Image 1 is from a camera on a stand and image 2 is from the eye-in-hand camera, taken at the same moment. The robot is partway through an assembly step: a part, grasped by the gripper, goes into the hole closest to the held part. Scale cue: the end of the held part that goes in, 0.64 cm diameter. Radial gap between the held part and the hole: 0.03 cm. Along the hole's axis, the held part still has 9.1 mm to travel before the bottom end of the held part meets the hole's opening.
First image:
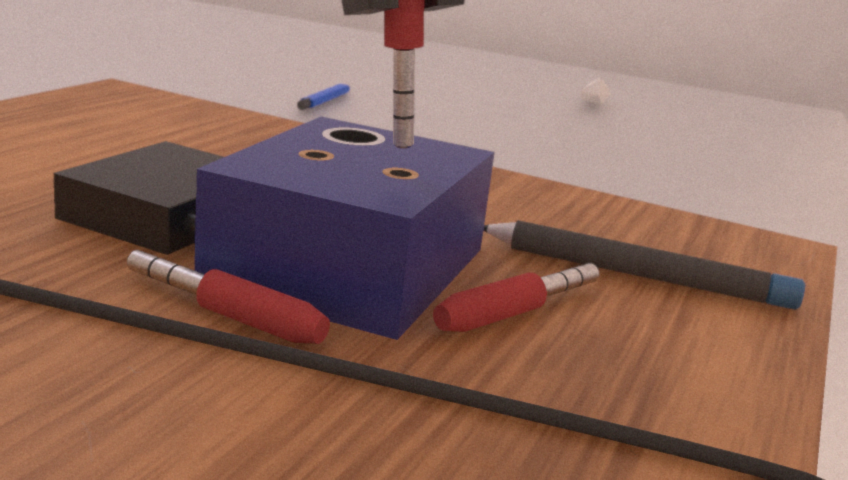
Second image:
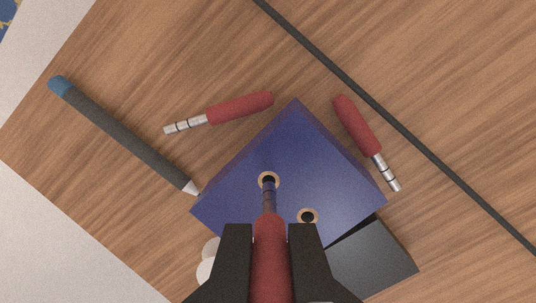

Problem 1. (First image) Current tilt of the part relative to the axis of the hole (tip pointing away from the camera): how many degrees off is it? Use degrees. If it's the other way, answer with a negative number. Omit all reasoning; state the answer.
0
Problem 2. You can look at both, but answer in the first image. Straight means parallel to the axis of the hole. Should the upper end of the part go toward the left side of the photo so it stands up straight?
No
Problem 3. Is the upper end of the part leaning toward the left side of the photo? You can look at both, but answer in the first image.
Yes
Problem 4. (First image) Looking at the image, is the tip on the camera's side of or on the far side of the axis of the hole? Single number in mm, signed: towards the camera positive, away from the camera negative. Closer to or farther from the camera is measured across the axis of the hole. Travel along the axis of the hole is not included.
2.0
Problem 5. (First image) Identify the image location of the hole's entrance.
(400, 173)
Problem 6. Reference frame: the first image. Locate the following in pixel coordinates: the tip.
(403, 146)
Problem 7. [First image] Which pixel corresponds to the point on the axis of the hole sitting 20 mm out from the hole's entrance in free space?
(407, 109)
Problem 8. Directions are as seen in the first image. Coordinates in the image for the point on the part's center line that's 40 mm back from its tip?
(404, 10)
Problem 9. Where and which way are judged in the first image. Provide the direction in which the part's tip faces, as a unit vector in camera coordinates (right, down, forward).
[-0.01, 0.93, 0.37]
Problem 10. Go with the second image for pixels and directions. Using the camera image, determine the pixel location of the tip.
(268, 186)
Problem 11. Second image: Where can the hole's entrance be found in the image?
(268, 181)
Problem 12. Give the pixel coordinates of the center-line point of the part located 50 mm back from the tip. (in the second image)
(270, 267)
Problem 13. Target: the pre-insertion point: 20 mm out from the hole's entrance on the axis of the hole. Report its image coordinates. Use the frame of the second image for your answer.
(264, 201)
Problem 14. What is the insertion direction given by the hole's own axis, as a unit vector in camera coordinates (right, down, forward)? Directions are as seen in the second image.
[0.08, -0.34, 0.94]
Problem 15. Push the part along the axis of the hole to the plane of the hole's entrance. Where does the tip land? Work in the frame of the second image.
(270, 177)
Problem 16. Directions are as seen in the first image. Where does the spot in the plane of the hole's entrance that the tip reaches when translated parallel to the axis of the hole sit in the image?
(400, 175)
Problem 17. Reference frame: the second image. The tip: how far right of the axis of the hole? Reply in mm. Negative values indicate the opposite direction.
0.6
